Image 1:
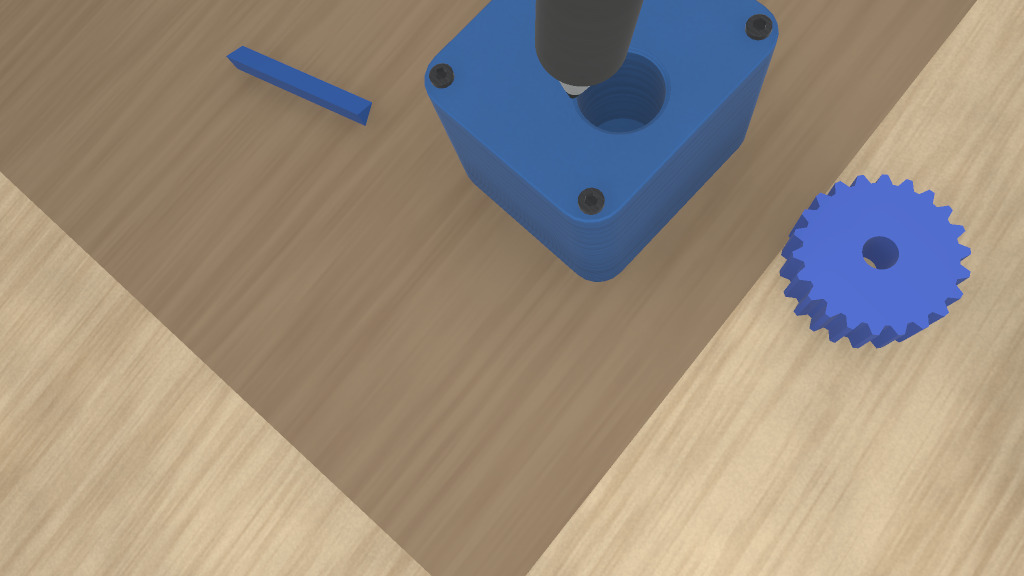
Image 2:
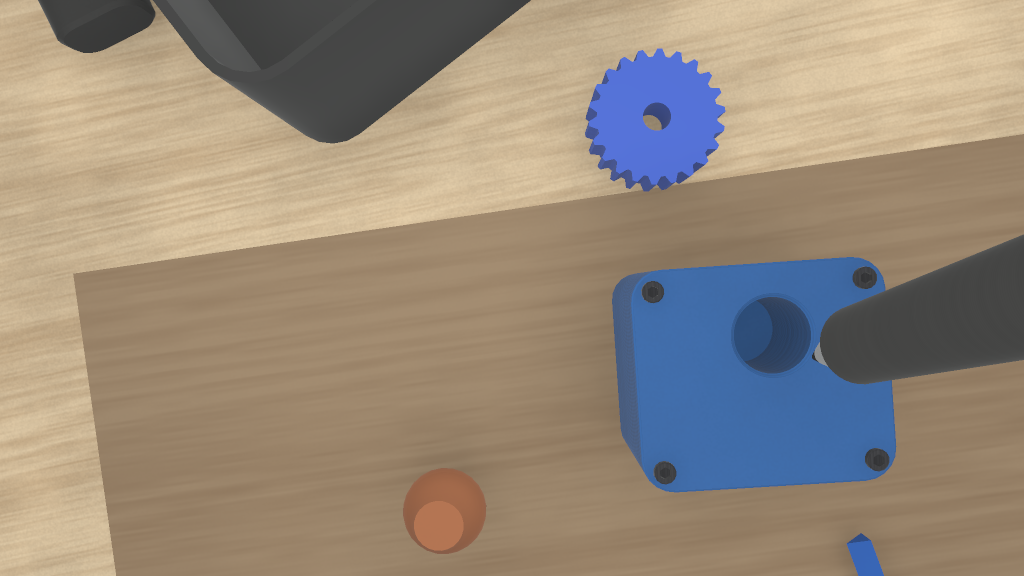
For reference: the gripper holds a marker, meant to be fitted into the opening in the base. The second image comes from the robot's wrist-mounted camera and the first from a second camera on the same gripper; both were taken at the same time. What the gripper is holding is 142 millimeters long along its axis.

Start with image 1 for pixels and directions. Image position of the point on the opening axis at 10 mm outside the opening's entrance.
[620, 65]
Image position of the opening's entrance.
[620, 89]
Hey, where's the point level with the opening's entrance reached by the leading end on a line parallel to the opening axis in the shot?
[573, 102]
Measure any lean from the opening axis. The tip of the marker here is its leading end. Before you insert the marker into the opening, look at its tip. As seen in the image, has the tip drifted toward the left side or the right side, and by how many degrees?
The left side, 7 degrees
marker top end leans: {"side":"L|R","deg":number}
{"side":"R","deg":7}
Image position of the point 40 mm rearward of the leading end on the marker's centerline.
[587, 7]
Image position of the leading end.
[572, 94]
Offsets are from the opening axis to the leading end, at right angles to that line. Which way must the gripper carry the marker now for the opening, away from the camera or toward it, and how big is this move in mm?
Away from the camera, 2.0 mm.
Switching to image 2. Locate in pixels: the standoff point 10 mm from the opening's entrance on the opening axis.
[786, 337]
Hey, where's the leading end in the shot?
[815, 356]
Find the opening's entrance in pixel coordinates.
[773, 335]
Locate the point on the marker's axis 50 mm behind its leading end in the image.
[910, 330]
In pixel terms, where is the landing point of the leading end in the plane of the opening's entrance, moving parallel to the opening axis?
[810, 355]
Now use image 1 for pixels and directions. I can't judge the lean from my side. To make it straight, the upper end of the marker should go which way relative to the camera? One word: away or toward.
away
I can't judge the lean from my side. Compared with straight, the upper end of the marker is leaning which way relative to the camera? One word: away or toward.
toward
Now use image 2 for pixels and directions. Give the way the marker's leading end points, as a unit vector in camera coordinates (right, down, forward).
[0.02, 0.18, 0.98]
